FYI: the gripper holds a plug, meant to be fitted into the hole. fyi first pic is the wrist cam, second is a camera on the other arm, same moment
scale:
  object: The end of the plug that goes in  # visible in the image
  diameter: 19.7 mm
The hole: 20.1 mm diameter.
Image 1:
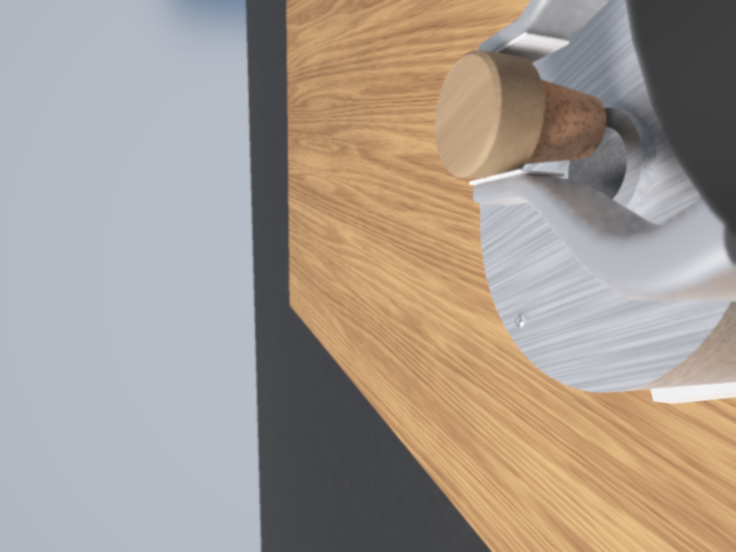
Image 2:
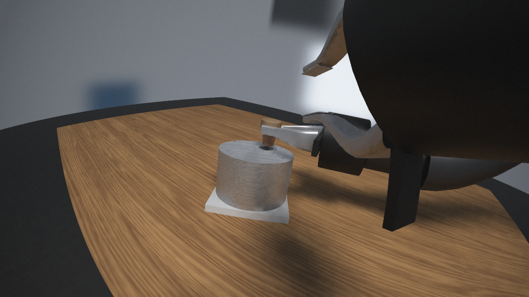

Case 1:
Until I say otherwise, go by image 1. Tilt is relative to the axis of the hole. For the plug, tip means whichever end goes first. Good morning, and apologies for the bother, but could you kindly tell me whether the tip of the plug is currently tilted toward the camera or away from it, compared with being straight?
Away
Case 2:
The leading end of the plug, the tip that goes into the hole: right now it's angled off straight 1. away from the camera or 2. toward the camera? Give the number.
1
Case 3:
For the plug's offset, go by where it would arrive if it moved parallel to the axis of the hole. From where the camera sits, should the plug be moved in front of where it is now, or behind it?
in front
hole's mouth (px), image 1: [595, 168]
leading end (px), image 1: [583, 127]
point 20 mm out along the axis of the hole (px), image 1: [526, 162]
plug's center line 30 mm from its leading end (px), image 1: [477, 116]
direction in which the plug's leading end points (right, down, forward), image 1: [0.93, -0.01, 0.36]
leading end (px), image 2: [267, 144]
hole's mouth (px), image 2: [266, 148]
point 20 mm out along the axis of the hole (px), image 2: [268, 133]
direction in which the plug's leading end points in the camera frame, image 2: [-0.15, 0.95, 0.28]
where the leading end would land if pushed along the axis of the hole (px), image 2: [267, 146]
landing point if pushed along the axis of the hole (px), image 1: [592, 128]
